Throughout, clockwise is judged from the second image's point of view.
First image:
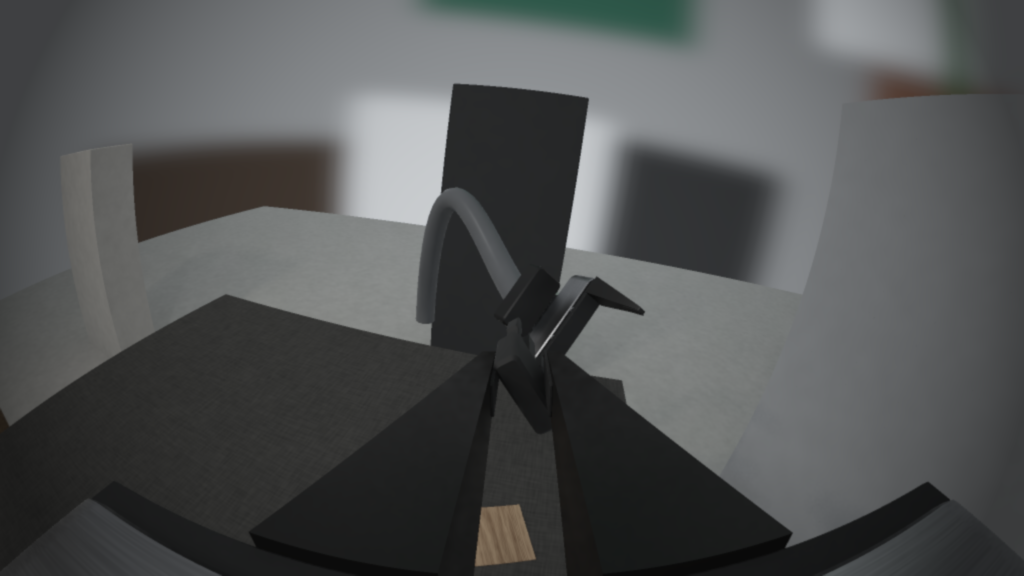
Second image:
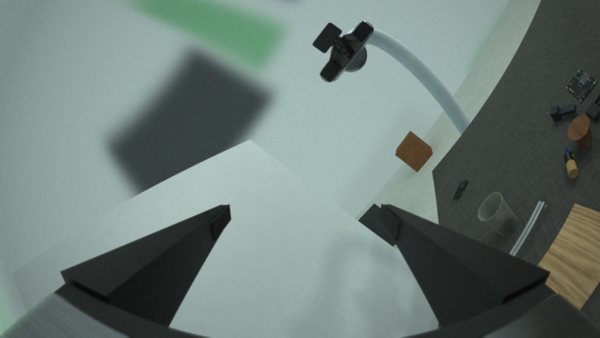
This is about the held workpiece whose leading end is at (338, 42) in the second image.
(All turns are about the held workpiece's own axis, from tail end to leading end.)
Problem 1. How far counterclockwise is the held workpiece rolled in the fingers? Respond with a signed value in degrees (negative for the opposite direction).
-30

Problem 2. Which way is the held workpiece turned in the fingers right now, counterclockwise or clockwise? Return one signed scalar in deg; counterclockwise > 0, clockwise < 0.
-30
